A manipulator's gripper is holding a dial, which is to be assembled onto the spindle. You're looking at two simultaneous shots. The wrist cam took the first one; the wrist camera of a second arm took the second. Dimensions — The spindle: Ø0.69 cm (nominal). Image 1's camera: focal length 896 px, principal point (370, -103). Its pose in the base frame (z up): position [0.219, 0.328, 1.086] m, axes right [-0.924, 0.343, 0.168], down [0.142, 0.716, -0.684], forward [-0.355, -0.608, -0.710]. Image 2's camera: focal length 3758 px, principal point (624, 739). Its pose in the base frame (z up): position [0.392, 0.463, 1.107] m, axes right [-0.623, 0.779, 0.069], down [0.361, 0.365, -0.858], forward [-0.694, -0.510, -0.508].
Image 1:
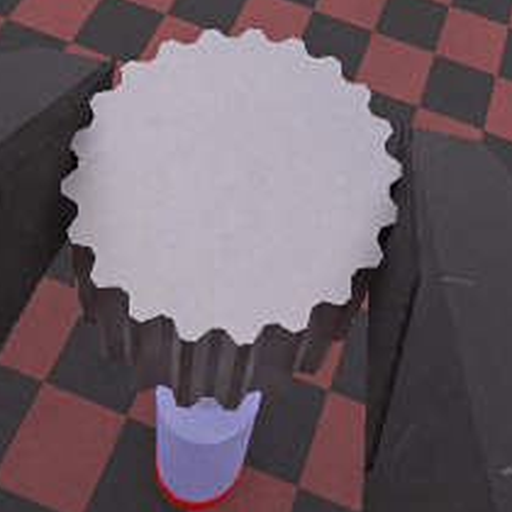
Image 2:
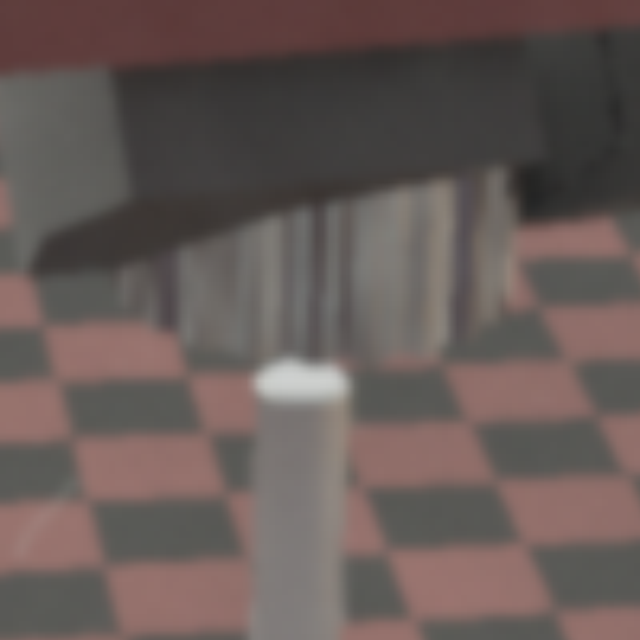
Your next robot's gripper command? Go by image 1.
Move the dial 1.6 mm further from the camera. Then guide it straight on.
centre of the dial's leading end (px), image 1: (226, 251)
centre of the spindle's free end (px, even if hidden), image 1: (226, 267)
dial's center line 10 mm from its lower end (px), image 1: (232, 207)
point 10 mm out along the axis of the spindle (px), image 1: (231, 229)
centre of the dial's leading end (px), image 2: (312, 283)
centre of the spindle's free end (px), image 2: (302, 377)
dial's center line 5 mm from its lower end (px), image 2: (314, 219)
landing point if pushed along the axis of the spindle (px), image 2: (309, 386)
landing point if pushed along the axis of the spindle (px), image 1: (222, 282)

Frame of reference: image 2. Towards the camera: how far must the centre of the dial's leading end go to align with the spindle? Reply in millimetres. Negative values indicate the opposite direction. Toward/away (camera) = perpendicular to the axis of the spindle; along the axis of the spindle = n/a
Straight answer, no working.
-1.5

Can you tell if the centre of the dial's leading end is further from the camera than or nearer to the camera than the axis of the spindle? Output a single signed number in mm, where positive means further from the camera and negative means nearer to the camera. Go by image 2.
-1.5
